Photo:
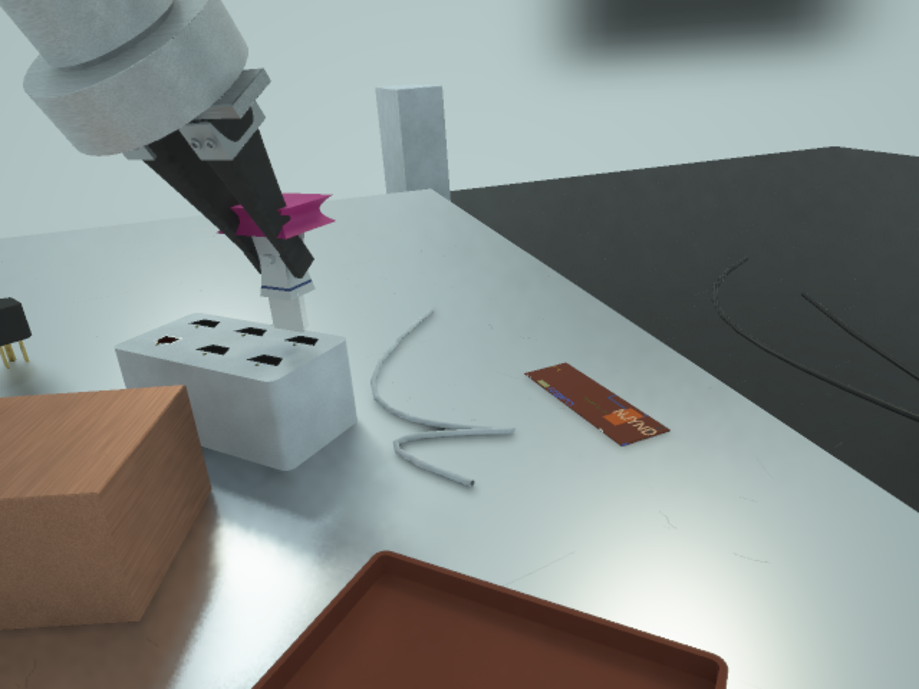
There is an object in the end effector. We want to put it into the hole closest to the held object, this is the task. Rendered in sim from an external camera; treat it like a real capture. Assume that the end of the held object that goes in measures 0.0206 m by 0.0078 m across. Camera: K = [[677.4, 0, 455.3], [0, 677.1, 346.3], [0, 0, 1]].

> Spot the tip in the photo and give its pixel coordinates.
(294, 327)
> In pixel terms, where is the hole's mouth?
(303, 340)
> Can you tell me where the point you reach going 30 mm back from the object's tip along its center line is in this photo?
(284, 271)
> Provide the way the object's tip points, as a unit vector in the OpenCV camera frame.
[0.07, 0.92, 0.39]
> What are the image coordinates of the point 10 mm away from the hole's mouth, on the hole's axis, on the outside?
(300, 322)
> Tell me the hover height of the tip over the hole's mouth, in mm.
8.7 mm
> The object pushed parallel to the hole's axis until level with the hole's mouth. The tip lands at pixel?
(296, 343)
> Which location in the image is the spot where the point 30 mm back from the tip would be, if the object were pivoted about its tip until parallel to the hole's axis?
(284, 271)
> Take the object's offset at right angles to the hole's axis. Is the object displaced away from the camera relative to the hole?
No
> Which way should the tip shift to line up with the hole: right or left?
right
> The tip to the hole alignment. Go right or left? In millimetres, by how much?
right, 3.7 mm
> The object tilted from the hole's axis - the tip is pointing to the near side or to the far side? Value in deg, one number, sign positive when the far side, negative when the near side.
0
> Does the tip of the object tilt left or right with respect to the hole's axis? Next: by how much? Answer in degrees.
0°
